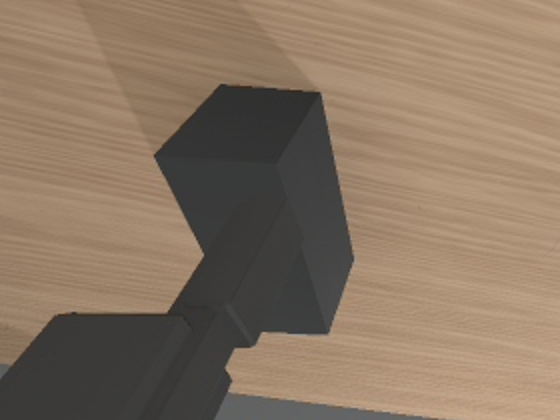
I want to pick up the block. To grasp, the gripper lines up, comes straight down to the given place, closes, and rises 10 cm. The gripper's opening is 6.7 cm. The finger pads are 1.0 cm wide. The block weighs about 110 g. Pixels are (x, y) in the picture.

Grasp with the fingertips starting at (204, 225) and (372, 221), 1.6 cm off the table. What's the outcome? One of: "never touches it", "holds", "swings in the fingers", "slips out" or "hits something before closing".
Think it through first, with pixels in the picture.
Way in: clear.
The fingers overlap it by 2.3 cm from their tips.
Width at the pads: 3.5 cm
Once gripped, the pads press on it about 5° from head-on.
Weight: about 110 g
Center of mass: (278, 220), 0.6 cm horizontally from the middle of where it's gripped
The pads can hold that.
Answer: holds
